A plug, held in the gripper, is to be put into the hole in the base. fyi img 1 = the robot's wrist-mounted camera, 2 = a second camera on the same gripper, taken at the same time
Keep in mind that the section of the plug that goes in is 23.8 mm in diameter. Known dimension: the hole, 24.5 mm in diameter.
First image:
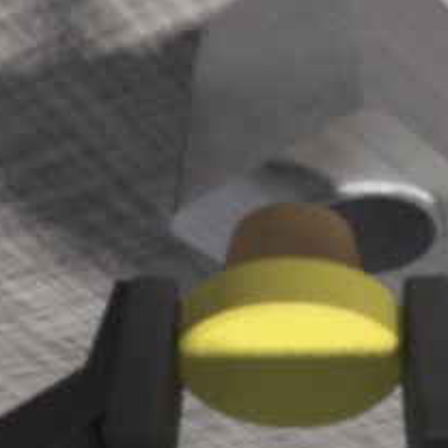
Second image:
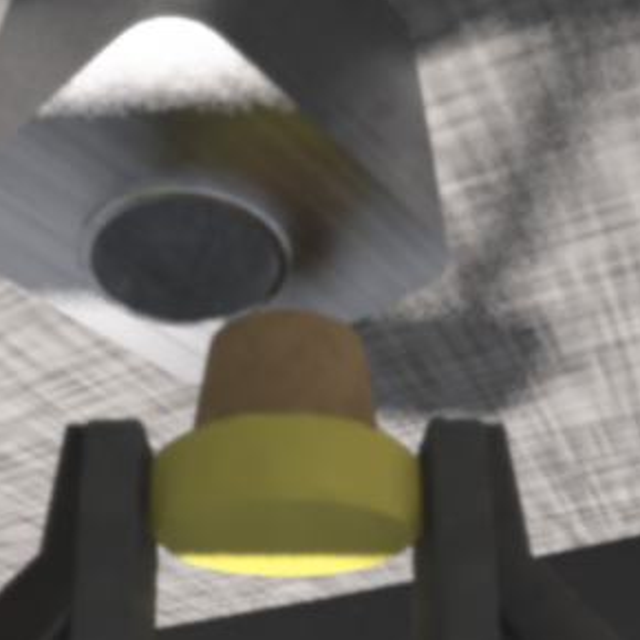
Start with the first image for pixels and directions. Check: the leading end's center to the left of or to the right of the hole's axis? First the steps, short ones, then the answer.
Leading end at [292, 243], hole at [368, 237]
Gap along the axis ≈ 7.3 mm
Pushed straight in, it lands at [292, 209]
Its miss has a component of 74.8 px to the left
Scale that way ≈ 5.78 px/mm
Offset = 74.8 / 5.78 = 12.9 mm
Final answer: left
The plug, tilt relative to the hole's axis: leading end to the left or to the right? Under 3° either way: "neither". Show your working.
Leading end at [292, 243]
20 mm back along its center line: [290, 340]
If it were straight, that would be at [291, 348]
The difference has a component of 0.6 px to the right
At about 6.74 px/mm, that's 0.6 / 6.74 = 0.1 mm
Its back end leans asin(0.1 / 20) = 0° that way
Final answer: neither
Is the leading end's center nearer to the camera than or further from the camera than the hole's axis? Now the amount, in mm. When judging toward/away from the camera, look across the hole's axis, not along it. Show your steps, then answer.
The first image: leading end at [292, 243], hole at [368, 237]
The second image: leading end at [285, 349], hole at [183, 265]
Let g be the gap along the axis, d the offset away from the first image's camera, and s the offset to the right in the first image
s ≈ -12.9 mm
In the first image it looks 0.2 mm out along the axis: 0.81 g + 0.58 d + 0.03 s = 0.2
In the second image it looks 9.9 mm out along the axis: 0.76 g - 0.64 d + 0.11 s = 9.9
Solving: g = 7.2 mm, d = -9.1 mm
Final answer: nearer, 9.1 mm
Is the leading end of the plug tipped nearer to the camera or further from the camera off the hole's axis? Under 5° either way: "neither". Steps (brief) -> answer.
If it were straight, the plug would be seen about 55° from end-on
It's seen about 48° from end-on
Its back end leans 55 - 48 = 7° nearer to the camera, so its leading end points further from the camera
Final answer: further
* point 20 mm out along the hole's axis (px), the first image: [373, 334]
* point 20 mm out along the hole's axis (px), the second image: [173, 394]
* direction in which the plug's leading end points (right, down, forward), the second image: [0.01, -0.94, 0.33]
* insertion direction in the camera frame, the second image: [0.01, -0.90, 0.43]
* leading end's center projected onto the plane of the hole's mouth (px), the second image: [285, 306]
